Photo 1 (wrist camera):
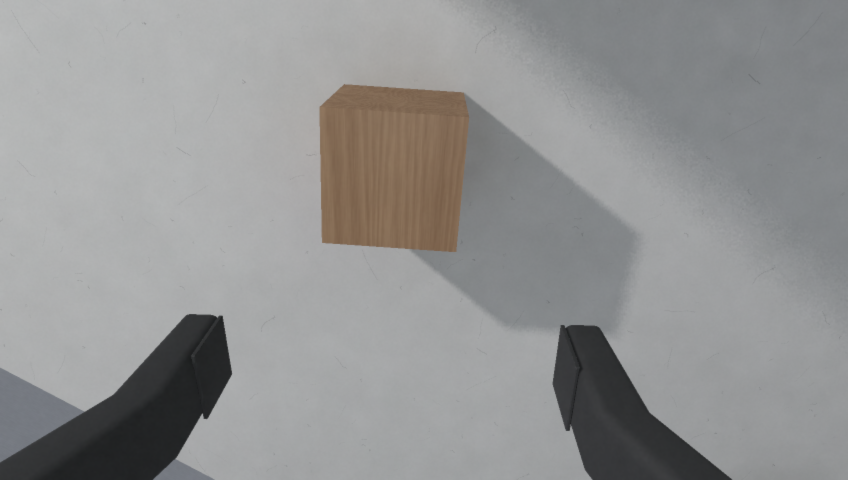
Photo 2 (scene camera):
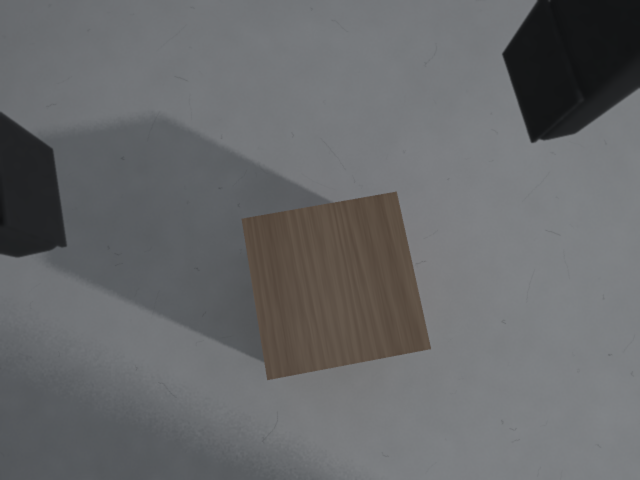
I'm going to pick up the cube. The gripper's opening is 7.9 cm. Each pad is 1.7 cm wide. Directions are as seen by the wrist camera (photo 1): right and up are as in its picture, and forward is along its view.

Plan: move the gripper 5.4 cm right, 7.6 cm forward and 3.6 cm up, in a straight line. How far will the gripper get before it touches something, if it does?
About 8.5 cm

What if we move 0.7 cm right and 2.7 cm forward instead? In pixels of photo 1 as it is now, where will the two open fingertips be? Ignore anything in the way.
[284, 327] and [557, 335]

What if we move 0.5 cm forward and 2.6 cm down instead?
[235, 446] and [550, 456]

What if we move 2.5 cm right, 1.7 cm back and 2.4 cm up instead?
[316, 247] and [696, 256]

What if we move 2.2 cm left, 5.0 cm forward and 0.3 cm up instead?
[216, 305] and [452, 312]
